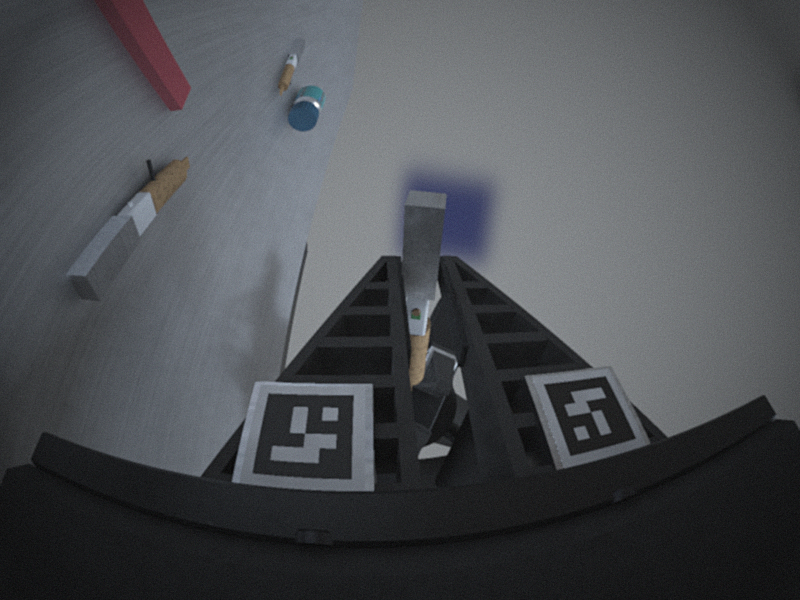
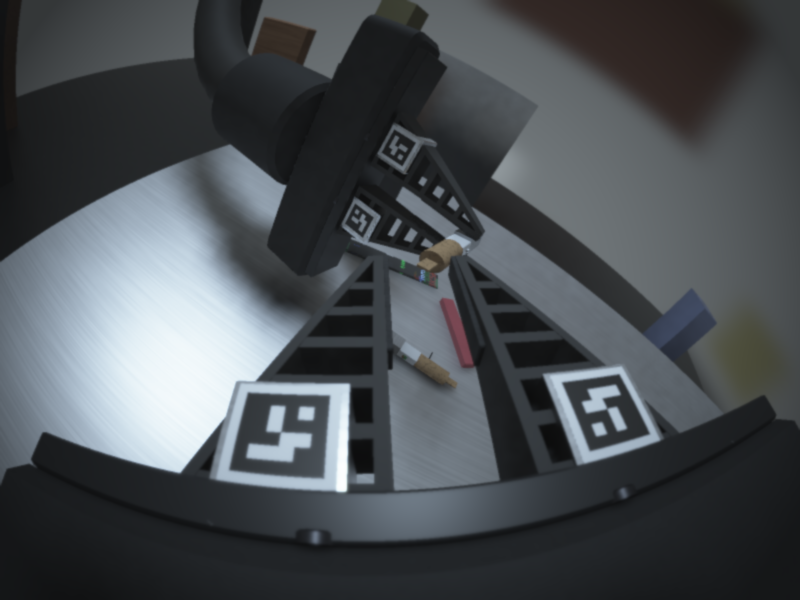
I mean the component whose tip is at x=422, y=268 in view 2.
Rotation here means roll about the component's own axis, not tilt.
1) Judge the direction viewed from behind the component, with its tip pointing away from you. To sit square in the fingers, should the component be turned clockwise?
no

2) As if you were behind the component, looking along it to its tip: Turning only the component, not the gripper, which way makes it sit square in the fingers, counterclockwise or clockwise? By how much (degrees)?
counterclockwise, 12°

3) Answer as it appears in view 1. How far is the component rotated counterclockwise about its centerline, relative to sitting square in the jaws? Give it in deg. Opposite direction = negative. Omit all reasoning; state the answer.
-12

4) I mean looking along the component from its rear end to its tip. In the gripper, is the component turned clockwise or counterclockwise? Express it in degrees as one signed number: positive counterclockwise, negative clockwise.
-12
